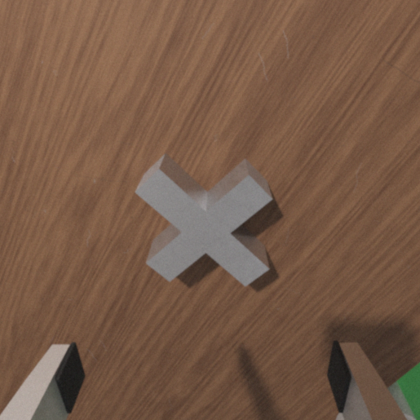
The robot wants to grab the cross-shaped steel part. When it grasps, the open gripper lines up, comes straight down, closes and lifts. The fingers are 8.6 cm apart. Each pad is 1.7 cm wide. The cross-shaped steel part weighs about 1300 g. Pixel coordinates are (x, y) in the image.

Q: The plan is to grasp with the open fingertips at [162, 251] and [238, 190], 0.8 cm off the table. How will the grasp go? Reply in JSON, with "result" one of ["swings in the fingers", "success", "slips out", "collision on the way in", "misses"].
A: {"result": "collision on the way in"}
